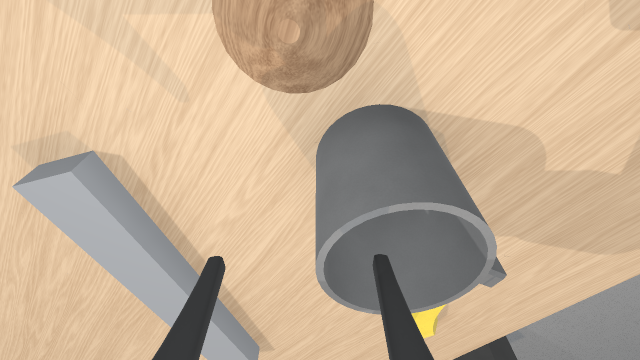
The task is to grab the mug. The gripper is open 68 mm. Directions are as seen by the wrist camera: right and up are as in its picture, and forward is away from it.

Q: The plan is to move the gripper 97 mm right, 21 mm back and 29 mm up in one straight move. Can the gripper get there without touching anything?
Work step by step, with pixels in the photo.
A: Path of the gripper's tip: (298, 261) to (545, 202)
Height above the table: 77 mm to 77 mm
After 40 mm, a finger hits the mug at (488, 246).
Answer: No.
